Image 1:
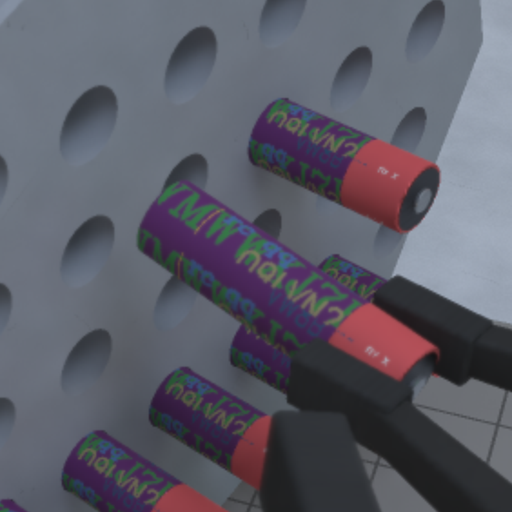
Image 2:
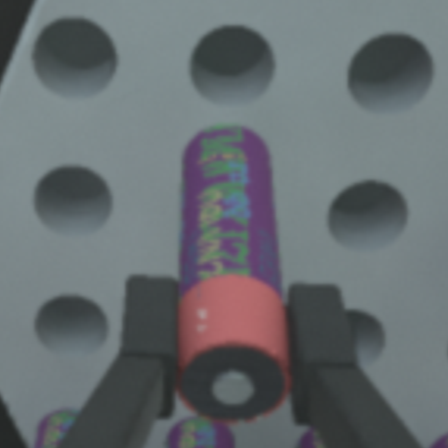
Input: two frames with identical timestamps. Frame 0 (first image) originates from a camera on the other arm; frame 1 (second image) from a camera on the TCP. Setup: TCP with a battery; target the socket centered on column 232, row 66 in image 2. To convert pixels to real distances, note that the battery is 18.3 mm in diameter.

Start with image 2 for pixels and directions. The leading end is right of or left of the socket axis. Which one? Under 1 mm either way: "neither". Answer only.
left

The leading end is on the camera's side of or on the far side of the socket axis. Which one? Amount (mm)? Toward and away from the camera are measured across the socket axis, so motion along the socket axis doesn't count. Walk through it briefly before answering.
Image 2: leading end at (226, 161), socket at (232, 66)
Image 1: leading end at (164, 216), socket at (89, 126)
Let g be the gap along the axis, d the offset away from image 2's camera, and s the offset to the right in image 2
s ≈ -3.4 mm
In image 2 it looks 18.8 mm out along the axis: 0.33 g + 0.95 d + 0.02 s = 18.8
In image 1 it looks 23.2 mm out along the axis: 0.82 g + 0.44 d + 0.36 s = 23.2
Solving: g = 23.5 mm, d = 11.7 mm
=> far side, 11.7 mm

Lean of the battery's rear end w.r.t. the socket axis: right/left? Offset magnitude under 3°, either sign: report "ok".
ok

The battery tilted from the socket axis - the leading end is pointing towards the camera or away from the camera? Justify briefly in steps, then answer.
Leading end at (226, 161)
50 mm back along its center line: (230, 322)
If it were straight, that would be at (237, 285)
The difference has a component of 37.1 px away from the camera
At about 5.17 px/mm, that's 37.1 / 5.17 = 7.2 mm
Its rear end leans asin(7.2 / 50) = 8° that way, so its leading end points towards the camera
=> towards

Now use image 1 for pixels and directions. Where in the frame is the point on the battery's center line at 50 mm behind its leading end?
(349, 344)

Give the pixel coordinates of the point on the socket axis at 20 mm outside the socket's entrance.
(158, 160)

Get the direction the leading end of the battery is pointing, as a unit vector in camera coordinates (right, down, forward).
[-0.68, -0.56, 0.47]

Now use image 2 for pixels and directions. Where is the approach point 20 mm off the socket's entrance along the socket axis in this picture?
(236, 99)

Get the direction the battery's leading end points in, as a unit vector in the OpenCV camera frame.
[0.05, -0.60, 0.79]

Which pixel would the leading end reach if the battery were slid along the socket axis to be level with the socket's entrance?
(222, 119)

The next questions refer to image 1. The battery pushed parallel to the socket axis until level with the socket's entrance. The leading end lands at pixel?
(84, 174)

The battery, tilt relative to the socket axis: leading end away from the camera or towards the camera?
towards

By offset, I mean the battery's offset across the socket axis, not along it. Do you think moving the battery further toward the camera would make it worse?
No
